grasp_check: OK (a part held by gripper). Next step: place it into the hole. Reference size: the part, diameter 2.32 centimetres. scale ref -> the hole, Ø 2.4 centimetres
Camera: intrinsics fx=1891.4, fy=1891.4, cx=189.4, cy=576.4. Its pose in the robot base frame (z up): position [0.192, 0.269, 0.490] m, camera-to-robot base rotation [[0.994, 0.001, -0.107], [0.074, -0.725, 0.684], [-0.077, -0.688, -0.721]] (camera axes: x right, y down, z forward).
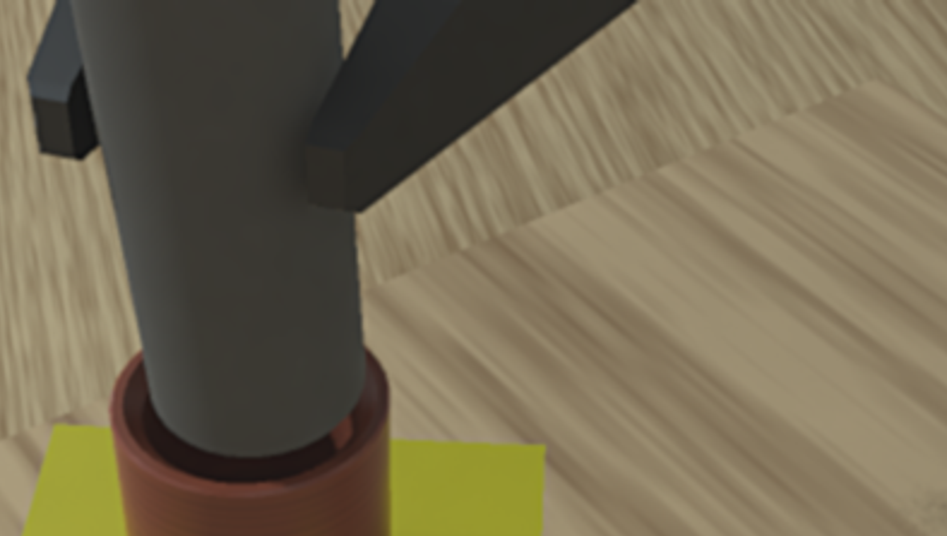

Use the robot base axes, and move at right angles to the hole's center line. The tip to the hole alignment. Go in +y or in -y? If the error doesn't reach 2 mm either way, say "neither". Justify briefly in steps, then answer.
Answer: Move right ≈ -1.1 mm, along [1.00, 0.10, 0.00]
Move away from the camera ≈ 1.6 mm, along [-0.10, 1.00, 0.00]
y: -1.1 × 0.1 + 1.6 × 1.0 = 1.5 mm
So: neither

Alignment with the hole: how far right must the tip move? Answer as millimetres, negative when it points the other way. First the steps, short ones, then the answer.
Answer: Tip at (257, 374), hole at (248, 396)
Gap along the axis ≈ 4.4 mm
Pushed straight in, it lands at (259, 405)
Its miss has a component of 10.0 px right
Scale that way ≈ 9.17 px/mm
Offset = 10.0 / 9.17 = 1.1 mm
So: -1.1

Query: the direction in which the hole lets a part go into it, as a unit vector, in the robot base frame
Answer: [0.00, 0.00, -1.00]

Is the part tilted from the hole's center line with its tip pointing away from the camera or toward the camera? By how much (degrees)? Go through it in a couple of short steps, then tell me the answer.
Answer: Tip at (257, 374)
30 mm back along its center line: (227, 156)
If it were straight, that would be at (241, 134)
The difference has a component of 19.1 px toward the camera
At about 5.94 px/mm, that's 19.1 / 5.94 = 3.2 mm
Its top leans asin(3.2 / 30) = 6° that way, so its tip points away from the camera
So: away, 6°

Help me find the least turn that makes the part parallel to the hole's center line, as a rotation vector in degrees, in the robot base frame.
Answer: [-6, 2, 0]

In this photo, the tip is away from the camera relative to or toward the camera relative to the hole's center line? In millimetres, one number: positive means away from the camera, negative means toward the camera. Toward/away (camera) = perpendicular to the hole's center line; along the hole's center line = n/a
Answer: -1.6

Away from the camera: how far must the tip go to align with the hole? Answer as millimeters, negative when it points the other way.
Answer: +1.6

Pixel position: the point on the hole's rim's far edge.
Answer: (244, 327)

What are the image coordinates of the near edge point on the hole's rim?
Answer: (253, 470)

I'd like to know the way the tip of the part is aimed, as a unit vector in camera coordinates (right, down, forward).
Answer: [0.12, 0.60, 0.79]

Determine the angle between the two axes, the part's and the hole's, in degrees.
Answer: 7°
